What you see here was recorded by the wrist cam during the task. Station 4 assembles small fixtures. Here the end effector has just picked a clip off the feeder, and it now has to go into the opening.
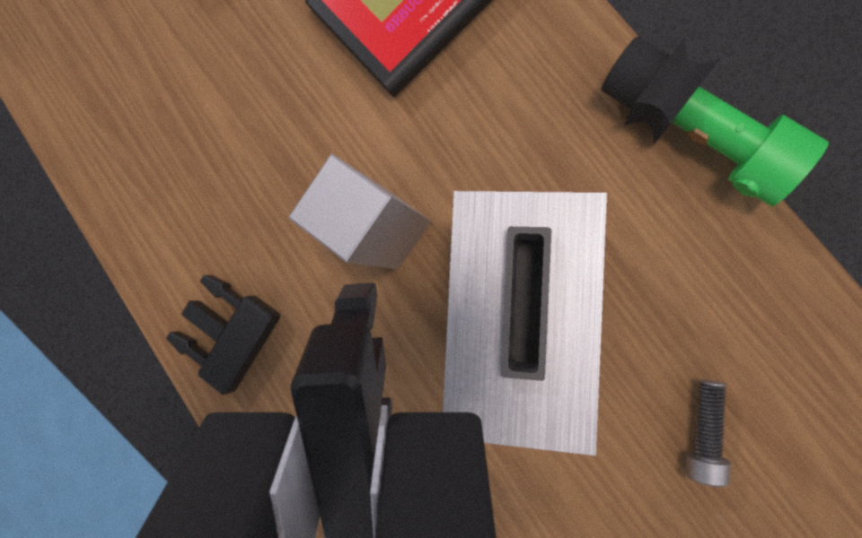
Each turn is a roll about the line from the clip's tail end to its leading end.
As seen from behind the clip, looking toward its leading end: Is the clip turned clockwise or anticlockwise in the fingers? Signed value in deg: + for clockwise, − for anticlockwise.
-4
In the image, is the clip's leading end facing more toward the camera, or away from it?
away
